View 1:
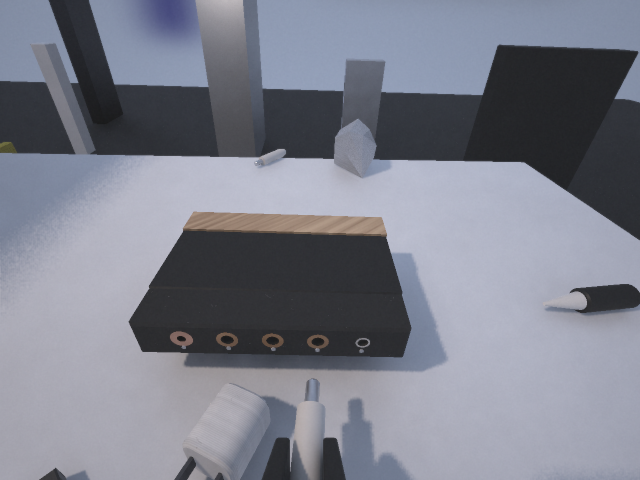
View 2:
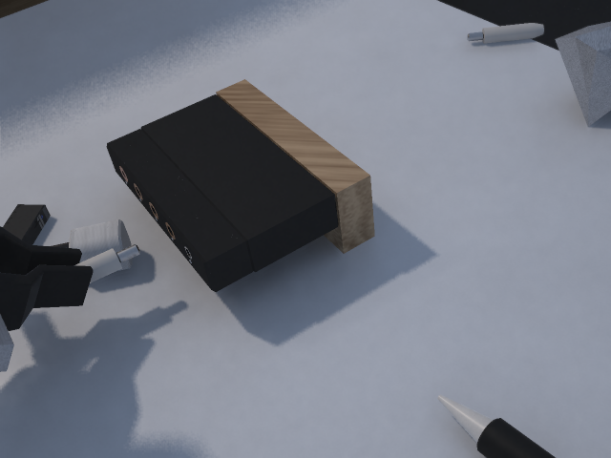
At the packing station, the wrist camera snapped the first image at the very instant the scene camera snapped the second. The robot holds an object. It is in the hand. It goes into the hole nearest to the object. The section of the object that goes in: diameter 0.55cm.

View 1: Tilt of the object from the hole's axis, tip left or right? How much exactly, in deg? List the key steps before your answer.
Tip at x=313, y=381
30 mm back along its center line: x=307, y=466
If it were straight, that would be at x=311, y=467
The difference has a component of 4.3 px left
At about 3.08 px/mm, that's 4.3 / 3.08 = 1.4 mm
Its tail end leans asin(1.4 / 30) = 3° that way, so its tip points right
Final answer: 3 deg right

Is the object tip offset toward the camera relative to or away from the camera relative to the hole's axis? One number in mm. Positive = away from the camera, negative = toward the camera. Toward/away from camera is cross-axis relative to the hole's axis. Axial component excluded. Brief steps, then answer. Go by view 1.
View 1: tip at x=313, y=381, hole at x=317, y=341
View 2: tip at x=138, y=248, hole at x=170, y=230
Let g be the gap along the axis, d the offset away from view 1's camera, and s the offset to the right in view 1
s ≈ -1.8 mm
In view 1 it looks 15.1 mm out along the axis: 0.8 g + 0.61 d = 15.1
In view 2 it looks 0.8 mm across the axis (down is positive): 0.77 d + 0.64 s = 0.8
Solving: g = 16.9 mm, d = 2.5 mm
Final answer: 2.5

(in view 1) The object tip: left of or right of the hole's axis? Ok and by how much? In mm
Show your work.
Tip at x=313, y=381, hole at x=317, y=341
Gap along the axis ≈ 17.1 mm
Pushed straight in, it lands at x=313, y=345
Its miss has a component of 4.1 px left
Scale that way ≈ 2.26 px/mm
Offset = 4.1 / 2.26 = 1.8 mm
Final answer: 1.8 mm left
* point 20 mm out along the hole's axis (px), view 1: x=317, y=384
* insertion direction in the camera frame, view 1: [0.00, -0.58, 0.82]
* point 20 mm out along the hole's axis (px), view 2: x=133, y=249
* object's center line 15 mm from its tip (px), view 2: x=109, y=261
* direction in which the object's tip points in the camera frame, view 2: [0.85, -0.41, 0.32]
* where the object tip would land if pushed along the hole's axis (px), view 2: x=170, y=232

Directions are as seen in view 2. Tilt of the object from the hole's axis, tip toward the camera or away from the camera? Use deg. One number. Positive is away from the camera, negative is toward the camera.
-2

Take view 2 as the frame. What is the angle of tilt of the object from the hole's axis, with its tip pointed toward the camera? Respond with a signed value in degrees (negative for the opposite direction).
2
